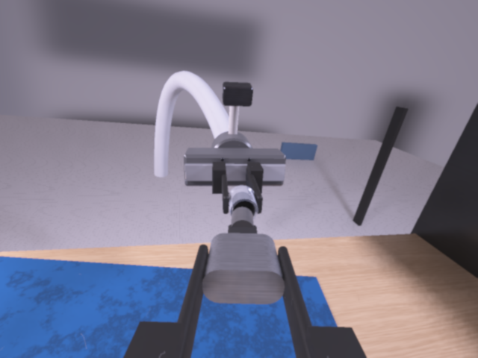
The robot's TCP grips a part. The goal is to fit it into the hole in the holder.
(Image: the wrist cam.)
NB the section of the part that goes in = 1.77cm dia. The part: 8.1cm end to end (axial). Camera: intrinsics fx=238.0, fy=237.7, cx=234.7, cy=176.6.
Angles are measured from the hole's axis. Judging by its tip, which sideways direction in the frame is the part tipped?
Right
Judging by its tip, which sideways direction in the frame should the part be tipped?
Left
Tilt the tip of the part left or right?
Left
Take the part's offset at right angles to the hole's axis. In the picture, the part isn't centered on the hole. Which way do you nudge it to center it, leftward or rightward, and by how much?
Rightward, 2.6 mm
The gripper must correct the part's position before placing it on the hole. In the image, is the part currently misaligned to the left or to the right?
To the left
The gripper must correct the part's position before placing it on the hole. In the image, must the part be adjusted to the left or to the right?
To the right
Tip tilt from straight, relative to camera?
4° away from the camera.
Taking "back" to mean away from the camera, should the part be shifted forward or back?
back
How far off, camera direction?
1.6 mm too close to the camera.
